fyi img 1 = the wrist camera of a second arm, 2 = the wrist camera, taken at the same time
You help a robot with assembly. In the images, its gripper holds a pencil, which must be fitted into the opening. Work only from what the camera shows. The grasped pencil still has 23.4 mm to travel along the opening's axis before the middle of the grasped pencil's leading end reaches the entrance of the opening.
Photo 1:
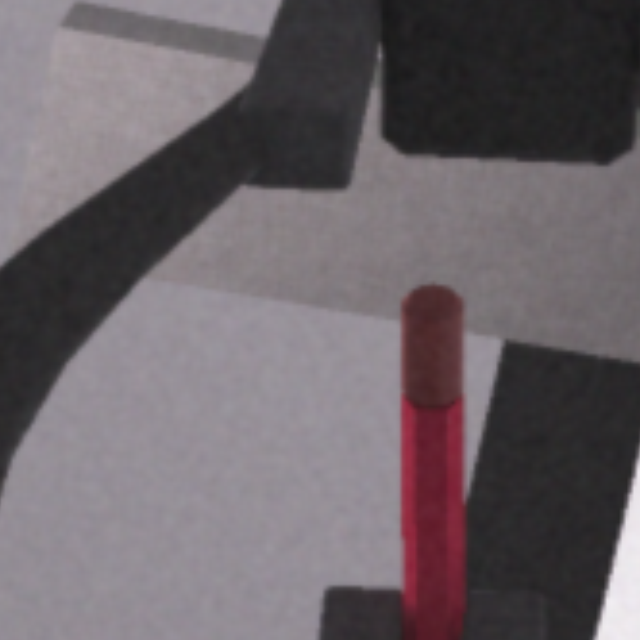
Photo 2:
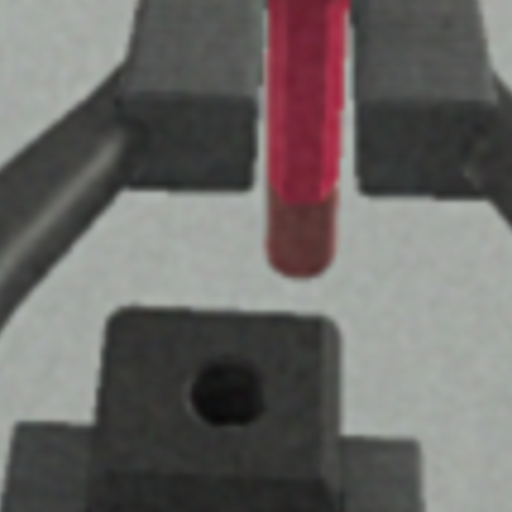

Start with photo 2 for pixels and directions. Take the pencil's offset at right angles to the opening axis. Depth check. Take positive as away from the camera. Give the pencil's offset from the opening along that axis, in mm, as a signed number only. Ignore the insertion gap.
+1
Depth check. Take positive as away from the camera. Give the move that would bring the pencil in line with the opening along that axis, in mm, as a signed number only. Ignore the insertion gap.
-1
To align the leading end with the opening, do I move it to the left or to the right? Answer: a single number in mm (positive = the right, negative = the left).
-7
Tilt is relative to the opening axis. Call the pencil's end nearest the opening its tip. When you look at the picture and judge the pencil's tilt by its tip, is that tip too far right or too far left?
The tip is too far right.
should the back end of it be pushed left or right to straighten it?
right
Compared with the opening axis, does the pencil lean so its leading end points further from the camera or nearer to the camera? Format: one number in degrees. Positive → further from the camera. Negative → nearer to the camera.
0
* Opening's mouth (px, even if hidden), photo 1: (499, 121)
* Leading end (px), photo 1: (432, 296)
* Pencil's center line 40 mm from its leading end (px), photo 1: (433, 590)
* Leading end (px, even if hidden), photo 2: (300, 255)
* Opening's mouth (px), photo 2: (227, 392)
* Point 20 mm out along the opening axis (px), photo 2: (232, 282)
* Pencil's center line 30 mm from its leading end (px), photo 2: (306, 61)
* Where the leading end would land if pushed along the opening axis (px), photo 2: (289, 385)
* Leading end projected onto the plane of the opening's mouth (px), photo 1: (438, 113)
